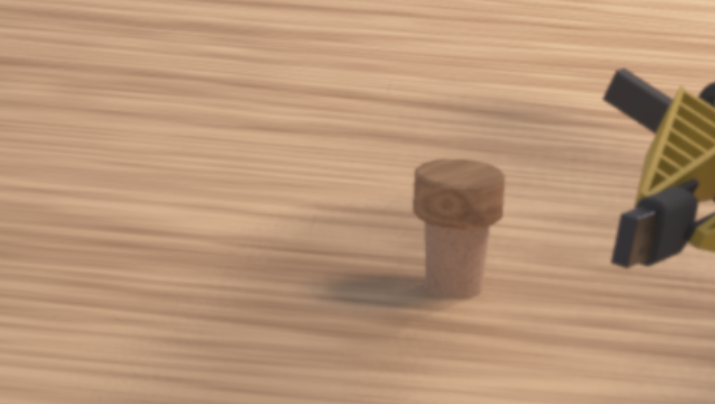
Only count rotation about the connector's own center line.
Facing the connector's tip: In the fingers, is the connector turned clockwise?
No
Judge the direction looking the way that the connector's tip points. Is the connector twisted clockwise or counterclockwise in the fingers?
Clockwise
